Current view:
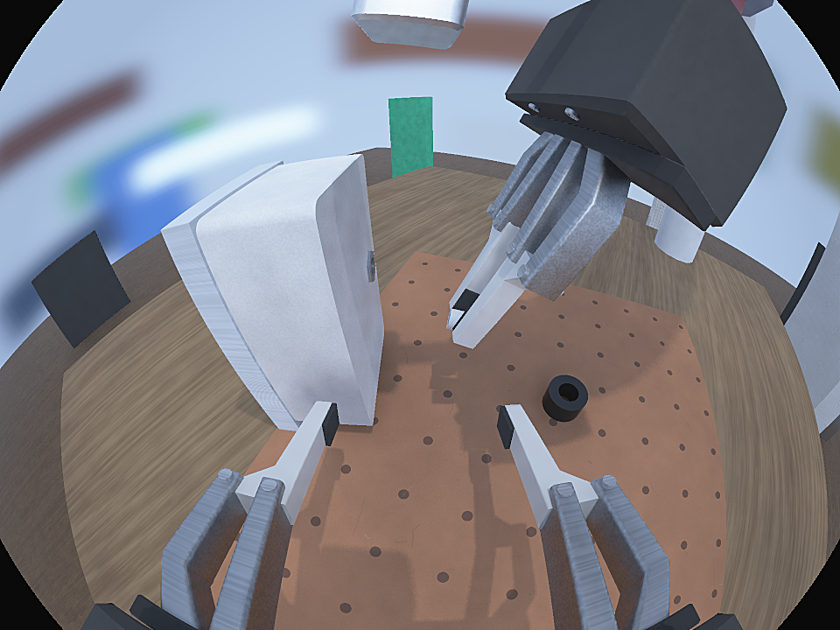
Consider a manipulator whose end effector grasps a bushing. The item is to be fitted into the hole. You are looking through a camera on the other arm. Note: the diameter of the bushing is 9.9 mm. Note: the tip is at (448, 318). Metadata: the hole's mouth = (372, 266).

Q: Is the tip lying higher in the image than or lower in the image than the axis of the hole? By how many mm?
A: 27 mm lower

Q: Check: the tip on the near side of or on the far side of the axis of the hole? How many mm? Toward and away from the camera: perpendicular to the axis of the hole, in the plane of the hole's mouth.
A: Unclear from this view: somewhere between 21 mm to the near side and 9 mm to the near side. A closer look or another angle would help.

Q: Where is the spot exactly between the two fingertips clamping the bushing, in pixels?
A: (460, 323)

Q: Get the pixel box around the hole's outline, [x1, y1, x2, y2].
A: [371, 257, 374, 275]

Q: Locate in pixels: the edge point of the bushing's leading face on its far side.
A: (448, 317)

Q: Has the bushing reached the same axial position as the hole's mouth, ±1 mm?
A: No

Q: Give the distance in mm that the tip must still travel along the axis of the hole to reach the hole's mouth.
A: 39 mm

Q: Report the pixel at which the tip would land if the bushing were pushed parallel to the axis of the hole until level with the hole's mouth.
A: (367, 319)
